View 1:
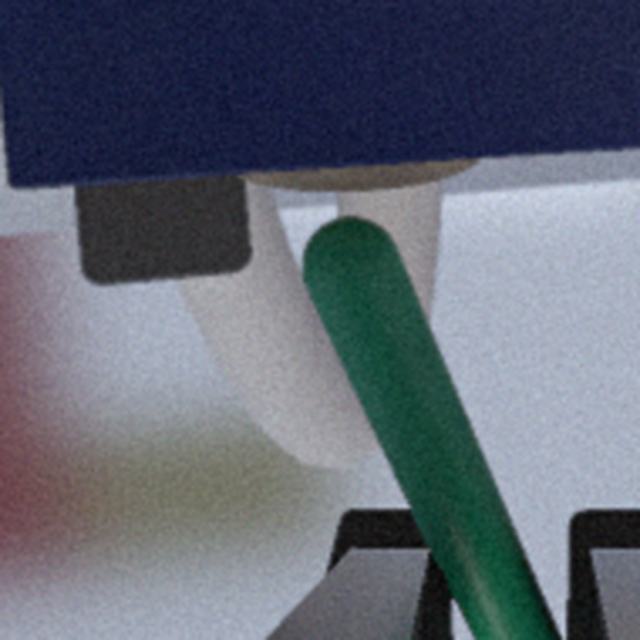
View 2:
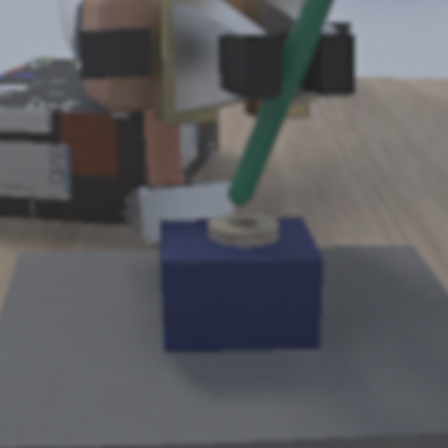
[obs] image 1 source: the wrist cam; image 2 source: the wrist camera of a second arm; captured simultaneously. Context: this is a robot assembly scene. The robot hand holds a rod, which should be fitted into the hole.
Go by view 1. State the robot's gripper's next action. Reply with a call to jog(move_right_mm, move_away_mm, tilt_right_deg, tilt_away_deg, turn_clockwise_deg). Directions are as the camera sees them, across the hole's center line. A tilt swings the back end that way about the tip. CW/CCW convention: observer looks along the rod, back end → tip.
jog(1.7, 3.5, -19, -10, 0)
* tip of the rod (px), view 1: (333, 225)
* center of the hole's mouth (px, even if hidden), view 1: (353, 153)
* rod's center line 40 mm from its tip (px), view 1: (499, 596)
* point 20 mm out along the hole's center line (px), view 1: (363, 398)
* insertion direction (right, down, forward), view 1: [0.00, -0.94, -0.34]
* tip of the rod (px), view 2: (235, 204)
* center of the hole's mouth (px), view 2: (243, 222)
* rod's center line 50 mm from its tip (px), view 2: (302, 41)
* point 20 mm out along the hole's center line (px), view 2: (244, 152)
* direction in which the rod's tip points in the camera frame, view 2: [-0.35, 0.83, 0.43]
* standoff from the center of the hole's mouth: 4.4 mm
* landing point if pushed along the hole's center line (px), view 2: (235, 219)
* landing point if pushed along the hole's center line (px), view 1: (330, 167)
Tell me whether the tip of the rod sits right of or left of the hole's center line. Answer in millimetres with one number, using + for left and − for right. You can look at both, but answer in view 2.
2.3
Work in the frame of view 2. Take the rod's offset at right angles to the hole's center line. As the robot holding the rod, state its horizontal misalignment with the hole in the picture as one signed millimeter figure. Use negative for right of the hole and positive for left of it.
+2.3 mm
